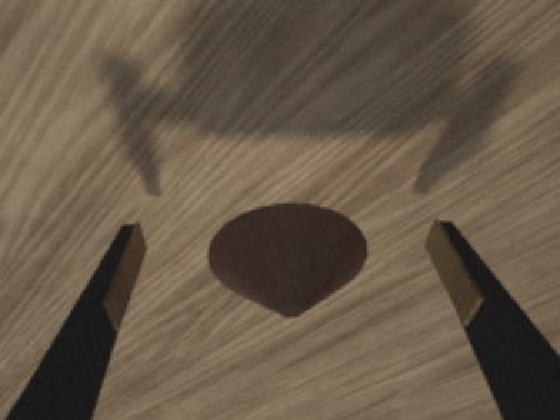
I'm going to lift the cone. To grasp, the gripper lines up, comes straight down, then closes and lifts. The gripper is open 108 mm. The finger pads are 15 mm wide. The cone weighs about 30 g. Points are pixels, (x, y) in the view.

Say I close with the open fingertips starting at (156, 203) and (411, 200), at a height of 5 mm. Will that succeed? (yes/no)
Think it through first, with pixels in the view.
Way in: clear.
Between the pads: nothing. They close 3 mm short of it.
Answer: no
